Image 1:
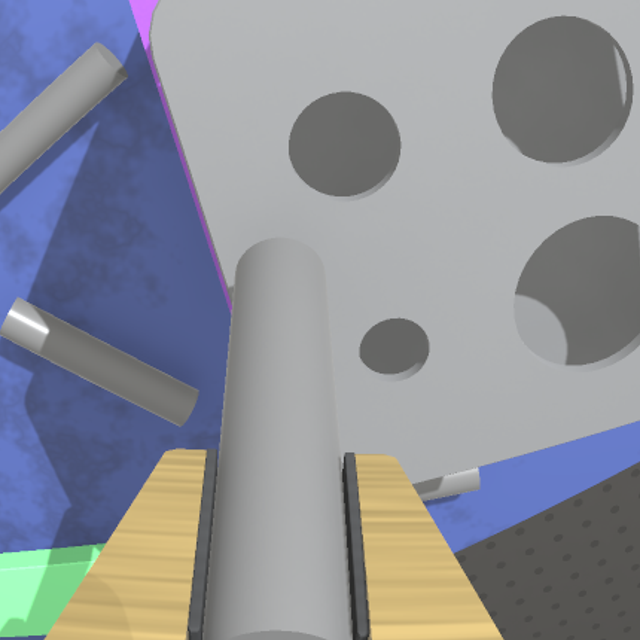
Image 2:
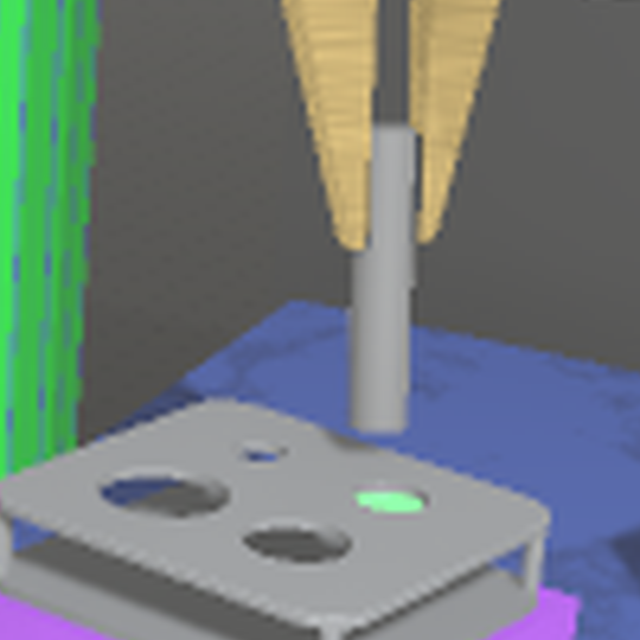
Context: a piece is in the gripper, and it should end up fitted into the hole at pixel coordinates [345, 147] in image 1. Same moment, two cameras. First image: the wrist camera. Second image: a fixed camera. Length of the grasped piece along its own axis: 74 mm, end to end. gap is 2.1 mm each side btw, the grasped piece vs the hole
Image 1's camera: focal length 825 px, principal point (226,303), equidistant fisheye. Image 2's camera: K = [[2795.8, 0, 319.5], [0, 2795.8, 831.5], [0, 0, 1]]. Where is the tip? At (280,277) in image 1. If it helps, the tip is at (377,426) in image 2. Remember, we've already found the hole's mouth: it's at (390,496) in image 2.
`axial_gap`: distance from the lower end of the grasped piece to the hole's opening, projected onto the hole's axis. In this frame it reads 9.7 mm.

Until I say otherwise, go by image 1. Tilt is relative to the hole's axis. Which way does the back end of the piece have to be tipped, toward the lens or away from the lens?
Toward the lens

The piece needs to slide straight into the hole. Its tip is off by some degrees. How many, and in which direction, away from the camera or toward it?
8 degrees, toward the camera.

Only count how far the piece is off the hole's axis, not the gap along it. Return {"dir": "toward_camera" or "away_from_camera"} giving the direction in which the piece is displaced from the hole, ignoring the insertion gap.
{"dir": "away_from_camera"}

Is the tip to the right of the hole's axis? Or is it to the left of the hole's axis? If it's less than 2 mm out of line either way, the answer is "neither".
Left

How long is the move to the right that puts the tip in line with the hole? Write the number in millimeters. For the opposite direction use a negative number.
+16

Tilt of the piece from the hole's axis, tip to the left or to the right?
Right
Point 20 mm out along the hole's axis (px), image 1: (360,179)
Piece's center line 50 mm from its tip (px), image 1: (279,499)
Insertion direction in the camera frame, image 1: [0.03, -0.41, 0.91]
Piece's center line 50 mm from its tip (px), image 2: (382,226)
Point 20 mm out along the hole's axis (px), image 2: (398,420)
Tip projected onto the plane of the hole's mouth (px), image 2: (373,462)
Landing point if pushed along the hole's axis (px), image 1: (278,256)
